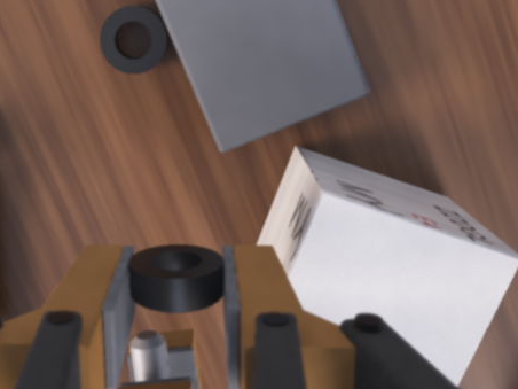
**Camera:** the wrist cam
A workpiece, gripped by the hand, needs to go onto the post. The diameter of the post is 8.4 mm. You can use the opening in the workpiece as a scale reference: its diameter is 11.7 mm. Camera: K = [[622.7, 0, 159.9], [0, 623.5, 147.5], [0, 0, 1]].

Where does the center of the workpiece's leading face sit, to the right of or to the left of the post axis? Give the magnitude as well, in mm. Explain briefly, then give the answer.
Leading end at (176, 292), post at (146, 334)
Gap along the axis ≈ 10.8 mm
Pushed straight on, it lands at (183, 338)
Its miss has a component of 35.7 px to the right
Scale that way ≈ 4.35 px/mm
Offset = 35.7 / 4.35 = 8.2 mm
Answer: right, 8.2 mm

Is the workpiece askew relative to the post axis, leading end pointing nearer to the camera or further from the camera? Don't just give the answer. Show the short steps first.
If it were straight, the workpiece would be seen about 70° from end-on
It's seen about 66° from end-on
Its rear end leans 70 - 66 = 4° nearer to the camera, so its leading end points further from the camera
Answer: further

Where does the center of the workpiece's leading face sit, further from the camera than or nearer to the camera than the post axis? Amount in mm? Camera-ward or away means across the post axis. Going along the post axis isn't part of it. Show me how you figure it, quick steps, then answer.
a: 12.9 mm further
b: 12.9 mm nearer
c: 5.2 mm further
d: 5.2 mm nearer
Leading end at (176, 292), post at (146, 334)
Gap along the axis ≈ 10.8 mm
Pushed straight on, it lands at (183, 338)
Its miss has a component of 9.6 px nearer to the camera
Scale that way ≈ 1.83 px/mm
Offset = 9.6 / 1.83 = 5.2 mm
Answer: d

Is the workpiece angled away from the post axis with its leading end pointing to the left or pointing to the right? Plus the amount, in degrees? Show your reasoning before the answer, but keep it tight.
Leading end at (176, 292)
10 mm back along its center line: (175, 250)
If it were straight, that would be at (170, 249)
The difference has a component of 4.9 px to the right
At about 4.52 px/mm, that's 4.9 / 4.52 = 1.1 mm
Its rear end leans asin(1.1 / 10) = 6° that way, so its leading end points to the left
Answer: left, 6°
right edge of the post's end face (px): (157, 333)
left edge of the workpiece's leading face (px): (130, 295)
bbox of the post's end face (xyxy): [136, 330, 157, 339]
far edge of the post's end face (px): (146, 330)
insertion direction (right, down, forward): [0.14, 0.98, 0.12]
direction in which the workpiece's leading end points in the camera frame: [0.03, 0.98, 0.19]
